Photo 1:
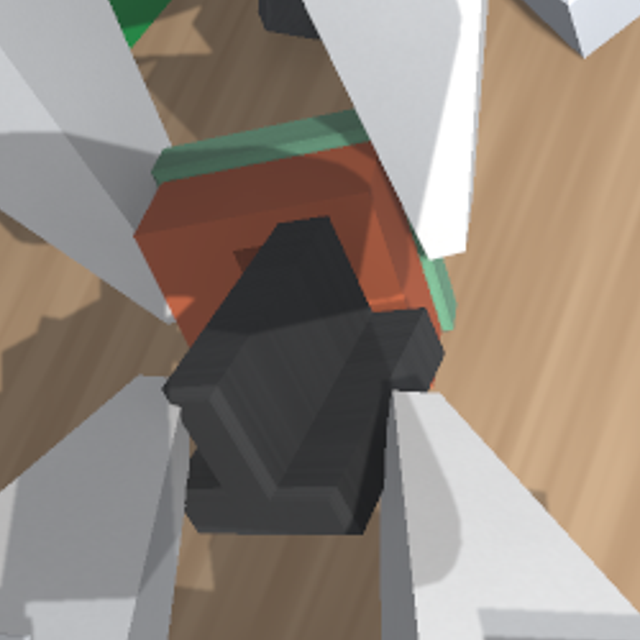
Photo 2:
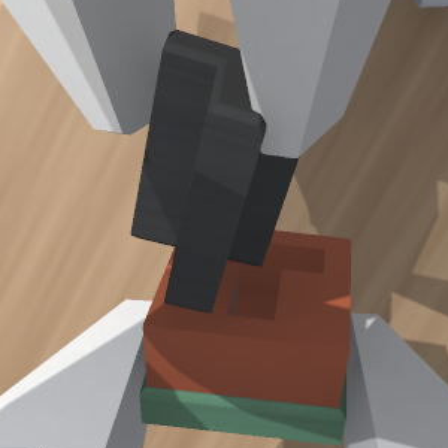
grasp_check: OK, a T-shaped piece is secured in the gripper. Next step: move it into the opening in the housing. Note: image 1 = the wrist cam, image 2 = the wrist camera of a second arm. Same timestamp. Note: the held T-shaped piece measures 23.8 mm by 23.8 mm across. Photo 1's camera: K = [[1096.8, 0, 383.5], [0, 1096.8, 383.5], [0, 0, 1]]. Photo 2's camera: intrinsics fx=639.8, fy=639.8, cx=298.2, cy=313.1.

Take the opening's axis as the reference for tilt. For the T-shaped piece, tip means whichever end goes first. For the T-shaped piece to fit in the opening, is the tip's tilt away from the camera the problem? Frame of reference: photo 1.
No
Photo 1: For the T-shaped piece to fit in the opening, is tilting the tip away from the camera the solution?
Yes
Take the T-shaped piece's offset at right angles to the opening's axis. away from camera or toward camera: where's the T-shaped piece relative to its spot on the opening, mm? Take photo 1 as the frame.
toward camera, 11.2 mm
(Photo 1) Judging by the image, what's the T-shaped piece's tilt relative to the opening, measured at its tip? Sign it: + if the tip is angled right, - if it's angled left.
10.9°
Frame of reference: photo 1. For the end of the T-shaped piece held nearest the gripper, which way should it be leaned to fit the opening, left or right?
right
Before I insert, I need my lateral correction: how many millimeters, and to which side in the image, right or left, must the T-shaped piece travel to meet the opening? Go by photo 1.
5.9 mm, left
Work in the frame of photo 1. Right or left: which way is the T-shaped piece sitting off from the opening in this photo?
right
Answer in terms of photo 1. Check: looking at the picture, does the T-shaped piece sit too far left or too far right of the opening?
Too far right
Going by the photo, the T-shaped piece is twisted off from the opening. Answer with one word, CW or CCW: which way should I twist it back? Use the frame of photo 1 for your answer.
CW
